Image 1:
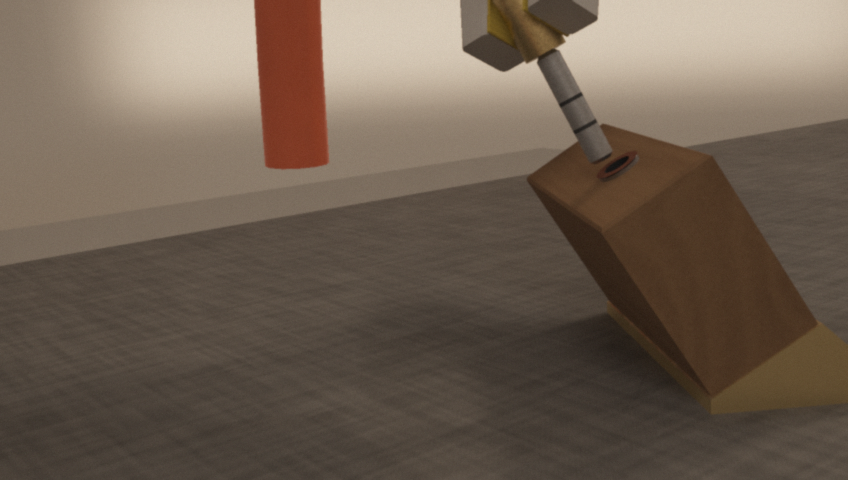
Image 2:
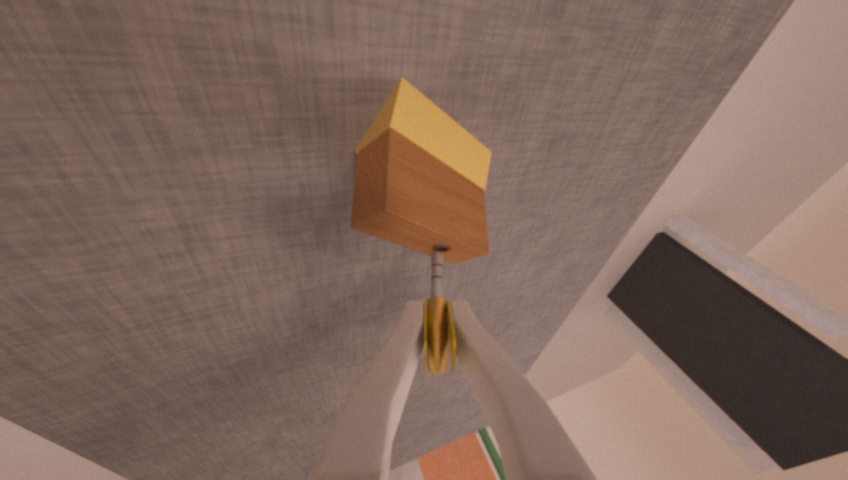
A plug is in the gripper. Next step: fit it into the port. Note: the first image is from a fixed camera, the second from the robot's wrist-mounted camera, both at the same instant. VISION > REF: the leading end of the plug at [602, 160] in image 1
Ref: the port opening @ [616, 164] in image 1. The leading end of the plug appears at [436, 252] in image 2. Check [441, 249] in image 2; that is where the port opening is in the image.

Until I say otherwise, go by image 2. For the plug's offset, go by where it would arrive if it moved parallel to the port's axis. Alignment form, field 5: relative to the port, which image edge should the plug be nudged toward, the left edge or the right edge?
Right edge
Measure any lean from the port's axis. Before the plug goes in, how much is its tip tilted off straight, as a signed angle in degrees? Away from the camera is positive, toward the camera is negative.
+11°
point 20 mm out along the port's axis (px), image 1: [573, 98]
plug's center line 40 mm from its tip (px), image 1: [527, 17]
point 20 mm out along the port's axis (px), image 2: [442, 282]
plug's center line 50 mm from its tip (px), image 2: [436, 338]
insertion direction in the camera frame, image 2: [0.00, -0.92, 0.38]
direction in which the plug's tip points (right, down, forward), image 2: [0.02, -0.83, 0.55]
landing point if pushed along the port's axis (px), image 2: [436, 249]
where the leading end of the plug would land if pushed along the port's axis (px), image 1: [607, 167]
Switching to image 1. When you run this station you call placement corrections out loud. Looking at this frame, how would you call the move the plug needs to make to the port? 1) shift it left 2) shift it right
2
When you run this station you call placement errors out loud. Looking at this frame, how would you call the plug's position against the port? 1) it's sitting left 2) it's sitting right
1
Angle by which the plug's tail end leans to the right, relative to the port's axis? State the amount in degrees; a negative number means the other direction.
5
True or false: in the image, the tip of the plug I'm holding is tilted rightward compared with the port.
False
